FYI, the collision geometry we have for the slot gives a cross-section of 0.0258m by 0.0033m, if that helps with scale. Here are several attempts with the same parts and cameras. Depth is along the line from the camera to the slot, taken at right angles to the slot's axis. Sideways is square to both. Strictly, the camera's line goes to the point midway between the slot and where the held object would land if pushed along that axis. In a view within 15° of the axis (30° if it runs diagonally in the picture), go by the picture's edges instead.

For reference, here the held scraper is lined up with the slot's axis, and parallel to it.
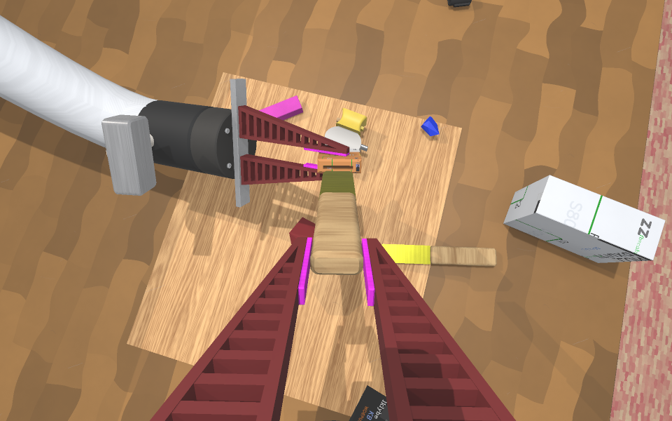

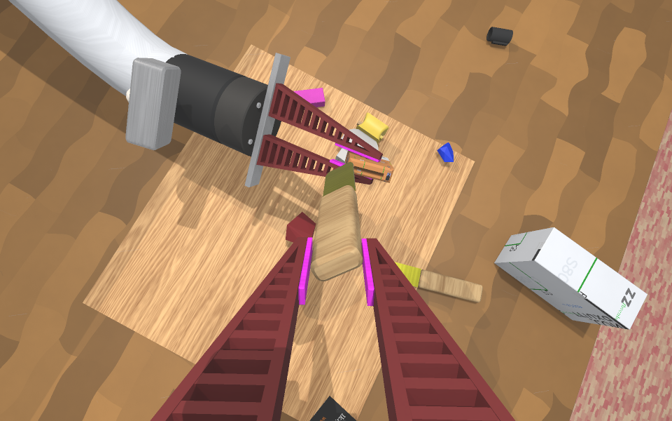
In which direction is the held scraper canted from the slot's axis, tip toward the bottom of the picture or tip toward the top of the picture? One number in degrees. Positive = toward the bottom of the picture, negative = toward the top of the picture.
-2
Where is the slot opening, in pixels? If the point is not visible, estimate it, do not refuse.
[368, 171]

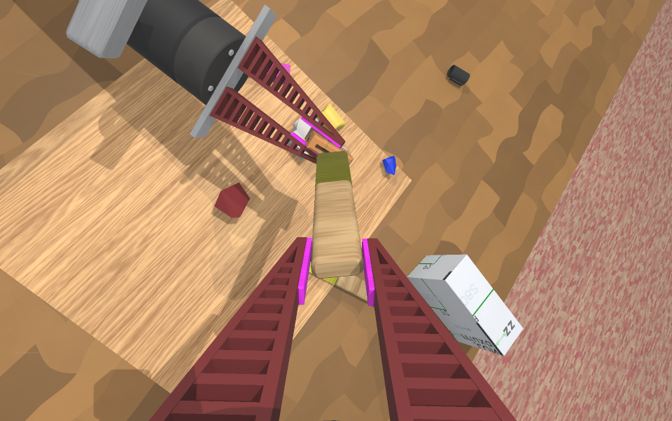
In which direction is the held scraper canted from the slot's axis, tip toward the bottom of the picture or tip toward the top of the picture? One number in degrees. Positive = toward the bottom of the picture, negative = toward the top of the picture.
-7
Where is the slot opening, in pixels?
[329, 153]

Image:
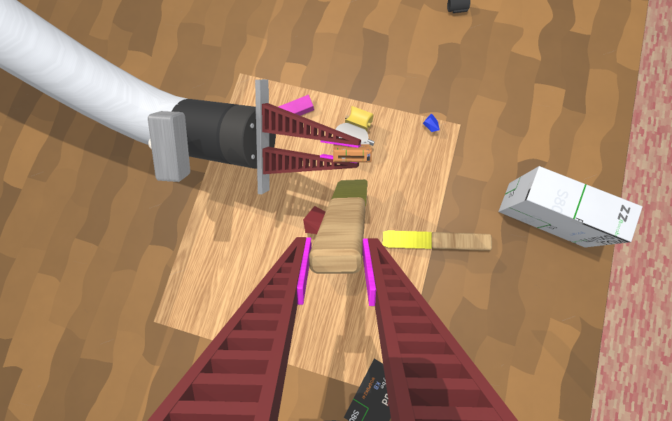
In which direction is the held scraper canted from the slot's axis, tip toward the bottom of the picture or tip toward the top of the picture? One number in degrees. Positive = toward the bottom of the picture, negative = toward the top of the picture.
+3
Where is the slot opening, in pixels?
[351, 157]

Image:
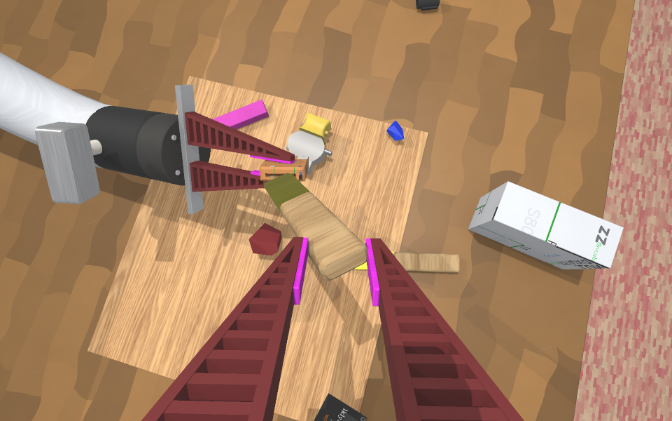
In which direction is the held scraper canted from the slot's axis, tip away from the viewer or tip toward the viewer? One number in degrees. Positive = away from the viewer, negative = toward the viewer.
+12
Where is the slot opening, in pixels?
[280, 175]

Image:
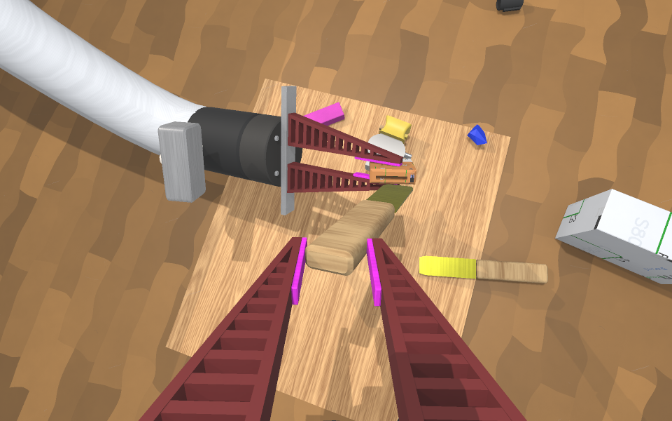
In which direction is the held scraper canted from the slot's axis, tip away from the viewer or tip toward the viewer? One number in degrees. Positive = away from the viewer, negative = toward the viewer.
+9
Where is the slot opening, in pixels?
[391, 178]

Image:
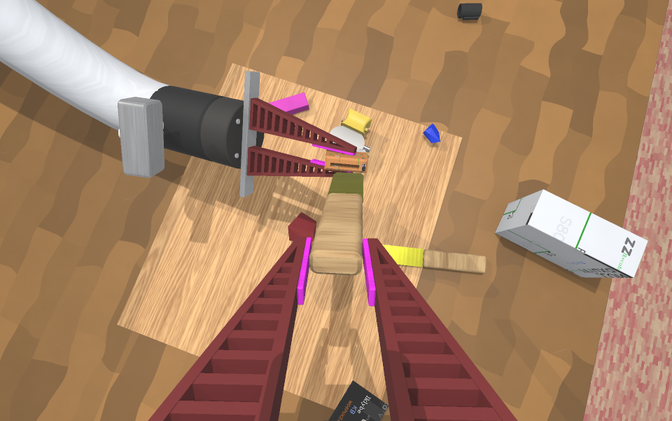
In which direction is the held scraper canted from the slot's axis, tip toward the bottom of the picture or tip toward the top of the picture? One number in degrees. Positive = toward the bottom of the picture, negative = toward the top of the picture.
+1
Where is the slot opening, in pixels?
[344, 165]

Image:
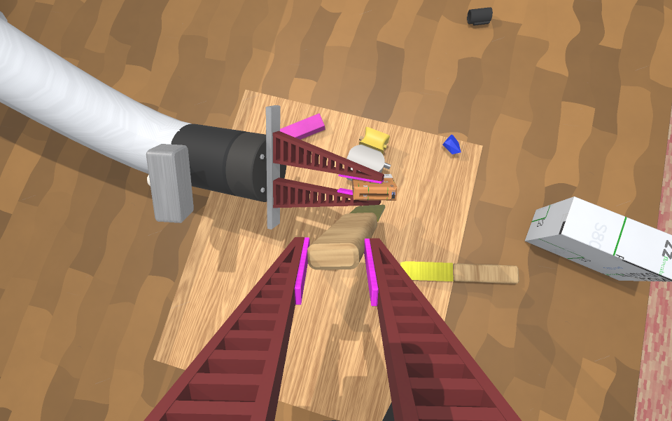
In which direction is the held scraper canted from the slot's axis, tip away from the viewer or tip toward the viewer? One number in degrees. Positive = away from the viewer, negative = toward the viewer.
+15
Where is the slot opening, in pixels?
[374, 195]
